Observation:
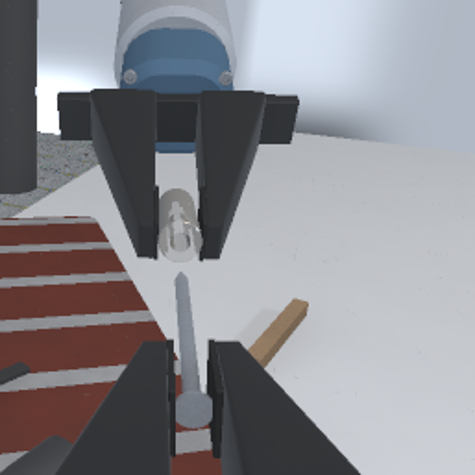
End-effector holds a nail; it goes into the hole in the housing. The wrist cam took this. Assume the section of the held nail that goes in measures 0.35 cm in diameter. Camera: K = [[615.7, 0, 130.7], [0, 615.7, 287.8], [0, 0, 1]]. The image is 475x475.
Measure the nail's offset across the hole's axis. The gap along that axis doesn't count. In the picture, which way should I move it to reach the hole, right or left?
right

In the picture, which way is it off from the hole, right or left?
left

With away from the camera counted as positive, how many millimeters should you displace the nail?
-5.0 mm

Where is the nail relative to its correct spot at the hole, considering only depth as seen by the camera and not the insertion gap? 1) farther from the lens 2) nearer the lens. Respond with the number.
1

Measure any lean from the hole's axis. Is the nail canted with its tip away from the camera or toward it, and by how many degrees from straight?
Tip toward the camera, 4°

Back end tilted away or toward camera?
away
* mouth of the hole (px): (180, 242)
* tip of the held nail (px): (180, 272)
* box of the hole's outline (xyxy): [170, 232, 190, 252]
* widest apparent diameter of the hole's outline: 21 px
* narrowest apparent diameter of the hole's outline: 20 px
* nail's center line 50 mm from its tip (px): (190, 379)
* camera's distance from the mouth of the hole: 17.4 cm
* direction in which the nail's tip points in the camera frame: [0.03, -0.44, 0.90]
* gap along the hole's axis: 1.03 cm
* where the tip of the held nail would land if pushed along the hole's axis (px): (179, 259)
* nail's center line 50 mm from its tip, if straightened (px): (190, 364)
